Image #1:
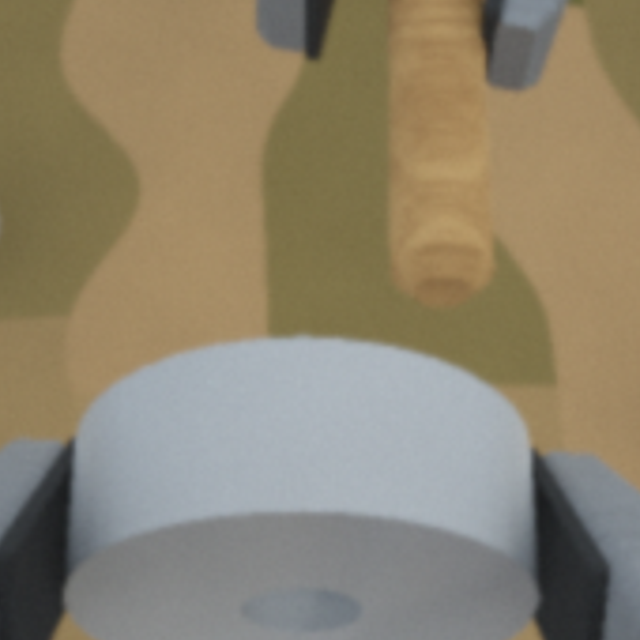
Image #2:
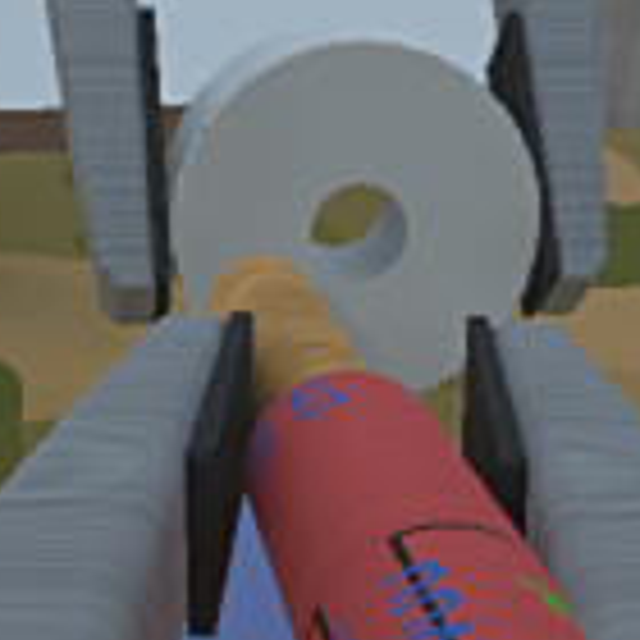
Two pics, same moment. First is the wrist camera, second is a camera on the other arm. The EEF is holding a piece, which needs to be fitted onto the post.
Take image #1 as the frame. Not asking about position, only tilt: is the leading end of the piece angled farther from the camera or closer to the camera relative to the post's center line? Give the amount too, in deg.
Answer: farther, 2.2 degrees

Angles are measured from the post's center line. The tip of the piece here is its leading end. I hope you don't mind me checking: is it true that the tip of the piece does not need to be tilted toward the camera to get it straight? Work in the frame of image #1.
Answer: No

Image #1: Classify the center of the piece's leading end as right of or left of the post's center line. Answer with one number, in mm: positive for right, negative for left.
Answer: -12.0

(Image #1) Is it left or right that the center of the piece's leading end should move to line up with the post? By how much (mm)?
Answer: right, 12.0 mm

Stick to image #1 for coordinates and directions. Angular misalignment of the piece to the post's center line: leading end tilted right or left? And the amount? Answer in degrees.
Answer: left, 0.7 degrees

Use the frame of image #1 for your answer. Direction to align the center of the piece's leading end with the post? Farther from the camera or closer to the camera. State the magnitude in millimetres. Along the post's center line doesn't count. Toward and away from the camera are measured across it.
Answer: farther, 3.1 mm

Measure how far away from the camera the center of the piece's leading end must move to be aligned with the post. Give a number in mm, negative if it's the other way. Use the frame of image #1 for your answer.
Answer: 3.1
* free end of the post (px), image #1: [442, 292]
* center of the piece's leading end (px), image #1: [303, 457]
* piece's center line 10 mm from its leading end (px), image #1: [302, 569]
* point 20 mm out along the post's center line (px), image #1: [448, 498]
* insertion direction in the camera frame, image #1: [0.01, -0.94, 0.35]
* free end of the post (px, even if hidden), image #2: [258, 302]
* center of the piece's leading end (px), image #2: [359, 232]
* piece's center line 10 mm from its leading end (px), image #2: [341, 209]
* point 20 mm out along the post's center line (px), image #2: [233, 253]
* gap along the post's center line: 17.6 mm
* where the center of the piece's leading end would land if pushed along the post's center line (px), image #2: [395, 272]
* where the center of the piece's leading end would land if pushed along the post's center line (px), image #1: [306, 274]
